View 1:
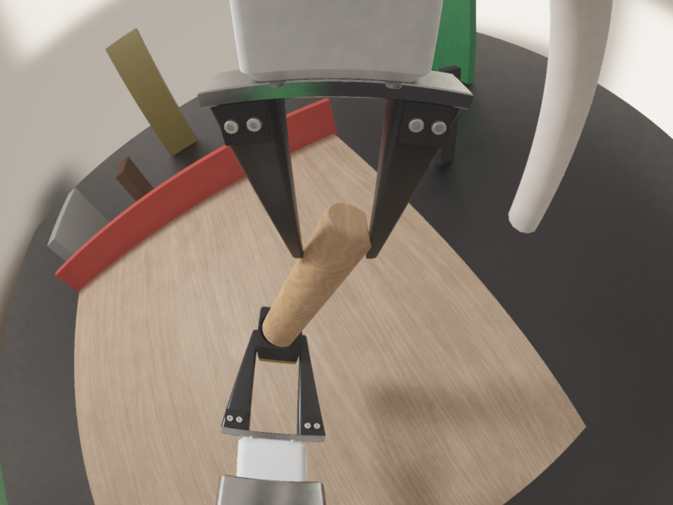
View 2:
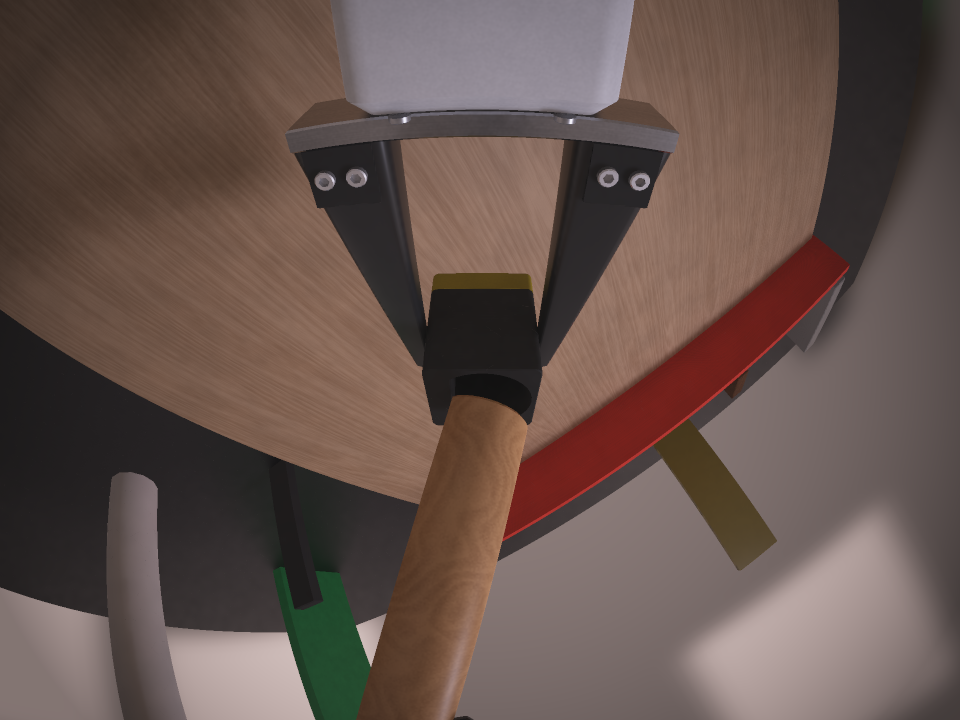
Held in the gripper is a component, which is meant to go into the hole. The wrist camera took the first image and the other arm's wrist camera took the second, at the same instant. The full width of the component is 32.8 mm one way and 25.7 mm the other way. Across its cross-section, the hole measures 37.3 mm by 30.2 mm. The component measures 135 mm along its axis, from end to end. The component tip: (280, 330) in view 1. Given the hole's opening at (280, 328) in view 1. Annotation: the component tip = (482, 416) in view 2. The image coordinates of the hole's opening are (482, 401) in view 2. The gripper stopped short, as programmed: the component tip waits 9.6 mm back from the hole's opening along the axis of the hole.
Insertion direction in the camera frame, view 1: [-0.22, 0.61, 0.76]
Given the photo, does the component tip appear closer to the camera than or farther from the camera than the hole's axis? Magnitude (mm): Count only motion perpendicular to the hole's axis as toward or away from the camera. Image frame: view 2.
Closer, 6.0 mm
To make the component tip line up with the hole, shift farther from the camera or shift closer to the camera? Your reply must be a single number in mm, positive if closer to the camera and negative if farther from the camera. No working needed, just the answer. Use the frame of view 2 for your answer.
-6.0
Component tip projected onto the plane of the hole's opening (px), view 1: (279, 334)
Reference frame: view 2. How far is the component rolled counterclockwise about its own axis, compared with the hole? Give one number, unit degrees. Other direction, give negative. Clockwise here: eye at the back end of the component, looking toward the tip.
0
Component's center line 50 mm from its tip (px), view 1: (298, 302)
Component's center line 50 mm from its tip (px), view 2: (443, 557)
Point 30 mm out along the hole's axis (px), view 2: (482, 477)
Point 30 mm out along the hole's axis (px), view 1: (281, 314)
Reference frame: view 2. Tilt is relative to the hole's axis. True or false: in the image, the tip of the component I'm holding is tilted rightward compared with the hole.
True
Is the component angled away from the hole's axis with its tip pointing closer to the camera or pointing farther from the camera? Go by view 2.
Closer
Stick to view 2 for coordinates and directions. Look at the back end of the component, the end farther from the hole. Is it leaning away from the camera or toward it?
Away
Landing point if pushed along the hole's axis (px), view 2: (482, 393)
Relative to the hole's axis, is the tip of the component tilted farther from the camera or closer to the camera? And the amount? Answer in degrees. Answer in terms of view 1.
Closer, 5 degrees
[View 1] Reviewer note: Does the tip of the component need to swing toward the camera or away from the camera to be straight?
The tip needs to swing 5° away from the camera.
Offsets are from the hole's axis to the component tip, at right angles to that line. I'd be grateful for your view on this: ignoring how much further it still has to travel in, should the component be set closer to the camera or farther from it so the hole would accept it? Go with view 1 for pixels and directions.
farther
